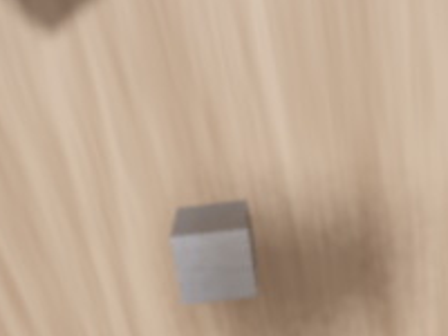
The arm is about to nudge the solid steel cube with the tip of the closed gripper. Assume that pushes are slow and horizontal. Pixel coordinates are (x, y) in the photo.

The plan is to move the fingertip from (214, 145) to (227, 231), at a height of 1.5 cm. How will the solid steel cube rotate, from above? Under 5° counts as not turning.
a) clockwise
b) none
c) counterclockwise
a
